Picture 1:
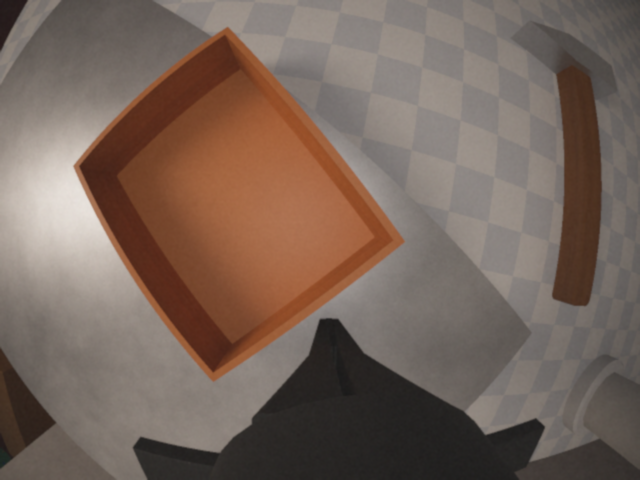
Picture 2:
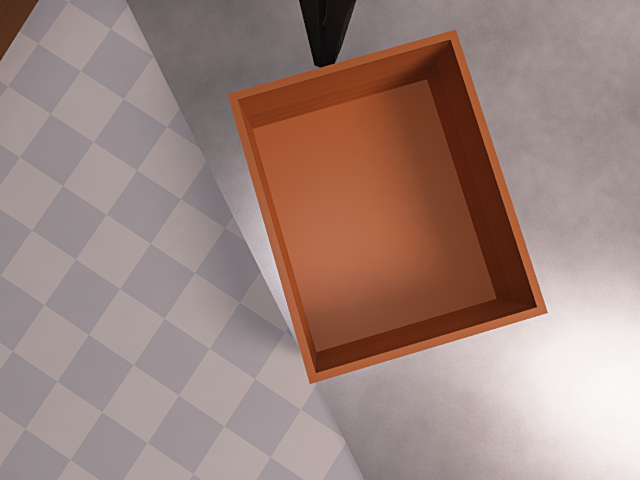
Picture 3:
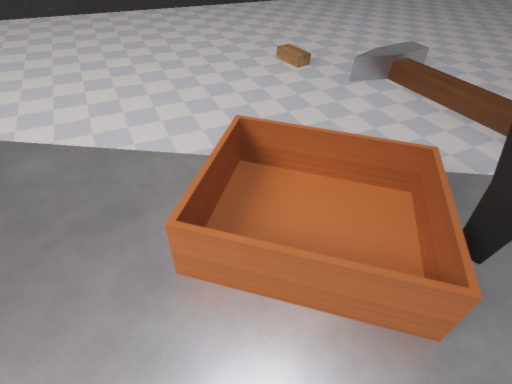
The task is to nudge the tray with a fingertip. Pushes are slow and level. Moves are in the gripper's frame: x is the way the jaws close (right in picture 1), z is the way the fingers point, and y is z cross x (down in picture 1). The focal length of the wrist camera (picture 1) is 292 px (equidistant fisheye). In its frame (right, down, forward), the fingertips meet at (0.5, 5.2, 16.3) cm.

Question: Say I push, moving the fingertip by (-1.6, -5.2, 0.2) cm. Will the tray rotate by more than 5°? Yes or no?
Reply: Yes
